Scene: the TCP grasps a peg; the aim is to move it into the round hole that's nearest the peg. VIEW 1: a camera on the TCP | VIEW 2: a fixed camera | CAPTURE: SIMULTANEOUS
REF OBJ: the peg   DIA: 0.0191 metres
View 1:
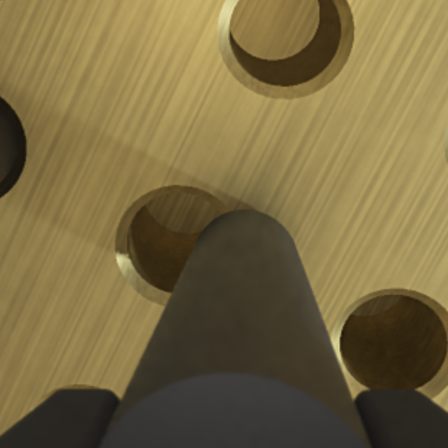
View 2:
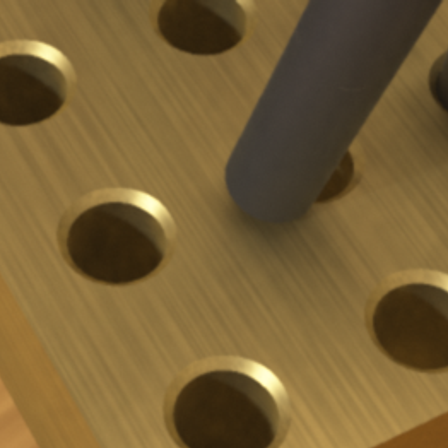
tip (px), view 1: (245, 262)
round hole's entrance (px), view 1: (178, 247)
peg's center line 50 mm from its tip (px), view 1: (242, 324)
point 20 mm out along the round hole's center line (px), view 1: (173, 289)
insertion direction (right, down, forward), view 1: [0.09, -0.17, 0.98]
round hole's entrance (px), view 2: (307, 157)
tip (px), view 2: (270, 181)
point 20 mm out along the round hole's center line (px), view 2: (321, 91)
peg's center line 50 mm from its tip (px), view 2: (360, 25)
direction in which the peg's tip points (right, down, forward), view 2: [-0.23, 0.39, 0.89]
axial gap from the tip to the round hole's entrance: 3.3 mm
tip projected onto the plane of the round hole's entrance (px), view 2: (268, 191)
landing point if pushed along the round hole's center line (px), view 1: (244, 256)
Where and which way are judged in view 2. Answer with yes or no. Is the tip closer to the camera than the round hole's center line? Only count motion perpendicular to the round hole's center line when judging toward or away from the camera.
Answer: yes
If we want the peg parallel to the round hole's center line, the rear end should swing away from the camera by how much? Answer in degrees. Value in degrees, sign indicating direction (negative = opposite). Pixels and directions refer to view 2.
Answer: +3.4
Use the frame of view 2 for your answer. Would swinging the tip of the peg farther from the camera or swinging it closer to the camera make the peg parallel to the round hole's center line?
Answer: closer
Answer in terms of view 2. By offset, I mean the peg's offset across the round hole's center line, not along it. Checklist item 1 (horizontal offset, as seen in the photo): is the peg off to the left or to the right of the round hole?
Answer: Left
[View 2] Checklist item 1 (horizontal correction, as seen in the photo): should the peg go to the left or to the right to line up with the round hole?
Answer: Right
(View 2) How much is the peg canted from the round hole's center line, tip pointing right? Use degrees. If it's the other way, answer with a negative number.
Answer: -11.7
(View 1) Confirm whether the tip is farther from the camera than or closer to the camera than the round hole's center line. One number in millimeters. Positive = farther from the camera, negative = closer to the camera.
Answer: +1.1
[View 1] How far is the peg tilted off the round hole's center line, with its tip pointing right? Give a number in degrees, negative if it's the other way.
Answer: +2.3
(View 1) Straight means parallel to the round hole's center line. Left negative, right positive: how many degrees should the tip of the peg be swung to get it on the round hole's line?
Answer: -2.3°
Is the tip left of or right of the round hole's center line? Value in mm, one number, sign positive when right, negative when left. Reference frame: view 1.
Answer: +12.1
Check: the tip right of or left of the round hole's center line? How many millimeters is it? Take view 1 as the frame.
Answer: right, 12.1 mm
